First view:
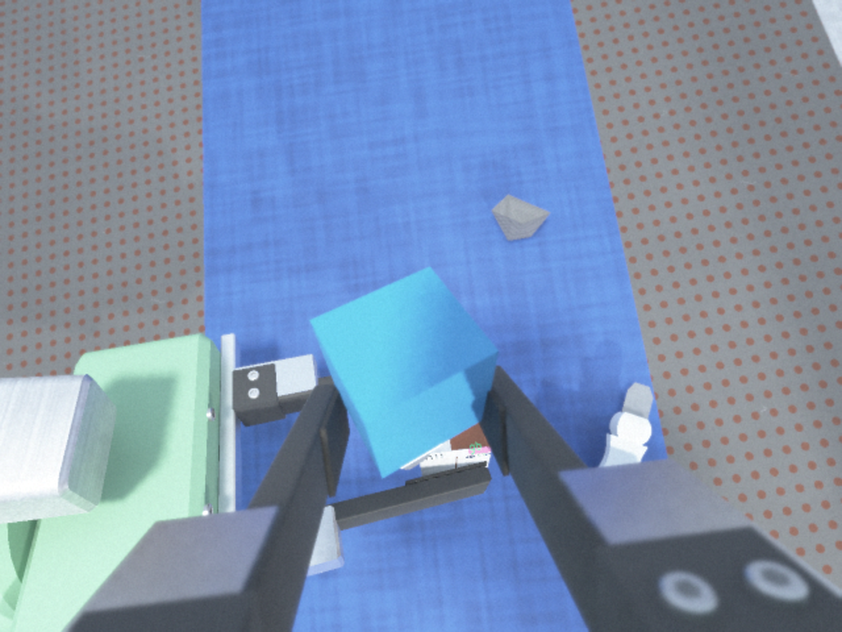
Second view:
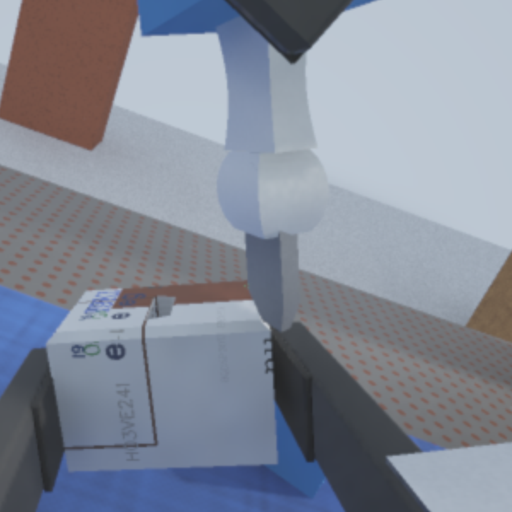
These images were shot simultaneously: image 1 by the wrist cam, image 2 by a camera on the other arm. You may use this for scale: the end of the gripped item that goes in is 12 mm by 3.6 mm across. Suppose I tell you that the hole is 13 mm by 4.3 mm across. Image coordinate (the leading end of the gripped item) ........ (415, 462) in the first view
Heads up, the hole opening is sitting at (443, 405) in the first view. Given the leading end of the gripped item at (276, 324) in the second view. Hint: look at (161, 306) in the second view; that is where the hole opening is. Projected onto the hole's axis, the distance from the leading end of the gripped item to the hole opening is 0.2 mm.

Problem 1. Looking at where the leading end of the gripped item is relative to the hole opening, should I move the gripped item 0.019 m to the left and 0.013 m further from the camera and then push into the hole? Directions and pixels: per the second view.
Not yet. Twist the gripped item 24° clockwise, as seen from its back end. Then make that move, and push it straight in.
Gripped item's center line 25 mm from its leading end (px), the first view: (412, 434)
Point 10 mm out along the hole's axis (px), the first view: (443, 393)
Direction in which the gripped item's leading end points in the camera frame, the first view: [0.03, 0.60, 0.80]
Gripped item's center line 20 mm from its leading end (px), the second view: (269, 199)
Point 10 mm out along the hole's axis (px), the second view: (155, 254)
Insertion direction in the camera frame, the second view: [0.09, 0.96, 0.28]
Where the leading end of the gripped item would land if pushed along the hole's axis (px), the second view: (276, 325)
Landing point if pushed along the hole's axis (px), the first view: (415, 462)
